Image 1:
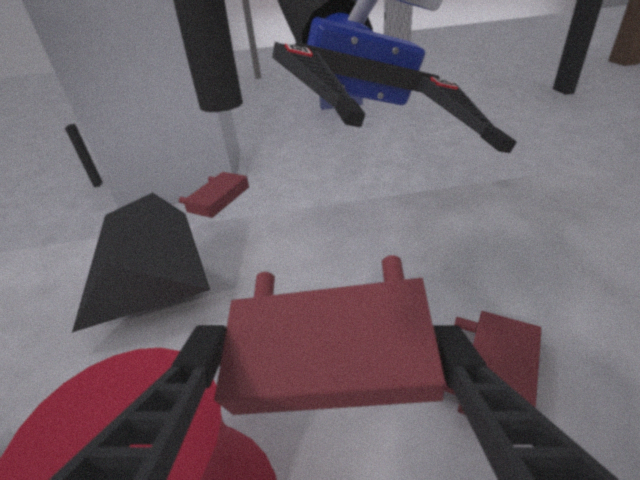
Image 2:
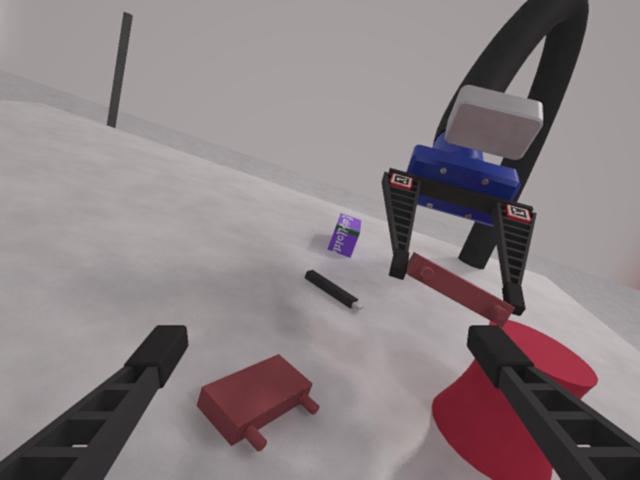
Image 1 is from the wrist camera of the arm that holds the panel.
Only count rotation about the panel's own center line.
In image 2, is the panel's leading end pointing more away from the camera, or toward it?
Toward

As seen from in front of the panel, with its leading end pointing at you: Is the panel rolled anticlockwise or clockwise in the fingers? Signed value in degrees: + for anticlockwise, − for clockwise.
-12.2

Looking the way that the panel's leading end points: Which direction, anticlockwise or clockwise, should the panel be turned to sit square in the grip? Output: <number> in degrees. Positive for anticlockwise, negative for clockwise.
-12.2

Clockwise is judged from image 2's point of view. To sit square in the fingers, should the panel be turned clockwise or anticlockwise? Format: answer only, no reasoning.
Anticlockwise
